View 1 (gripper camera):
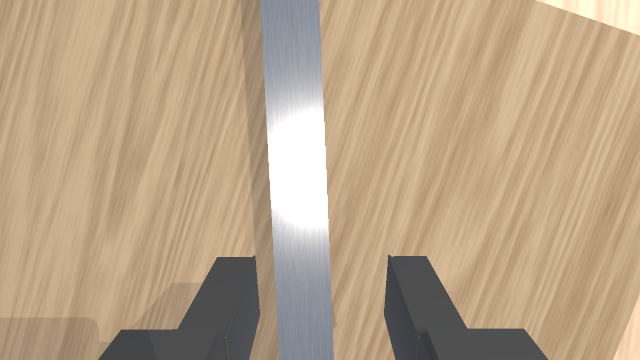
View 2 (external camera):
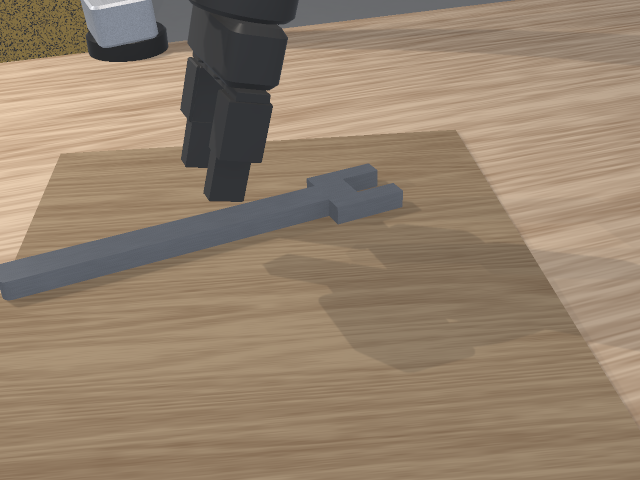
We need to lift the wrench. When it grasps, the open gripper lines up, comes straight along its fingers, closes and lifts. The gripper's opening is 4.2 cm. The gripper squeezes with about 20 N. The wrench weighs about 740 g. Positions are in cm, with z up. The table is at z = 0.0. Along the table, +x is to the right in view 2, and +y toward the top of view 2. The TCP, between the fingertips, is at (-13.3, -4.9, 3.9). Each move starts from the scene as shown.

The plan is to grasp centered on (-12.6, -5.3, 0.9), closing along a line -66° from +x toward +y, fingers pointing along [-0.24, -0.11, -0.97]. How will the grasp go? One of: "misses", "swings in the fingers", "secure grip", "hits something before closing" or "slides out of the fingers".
secure grip

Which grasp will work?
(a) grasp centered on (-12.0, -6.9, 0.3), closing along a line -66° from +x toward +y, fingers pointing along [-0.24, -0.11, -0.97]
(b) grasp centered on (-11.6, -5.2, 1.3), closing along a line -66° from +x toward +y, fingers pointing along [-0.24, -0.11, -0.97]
(b)

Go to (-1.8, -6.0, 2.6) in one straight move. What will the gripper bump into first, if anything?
Nothing

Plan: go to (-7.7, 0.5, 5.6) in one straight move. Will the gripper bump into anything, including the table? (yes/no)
no

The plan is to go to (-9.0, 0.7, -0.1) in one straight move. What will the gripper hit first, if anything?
The wrench
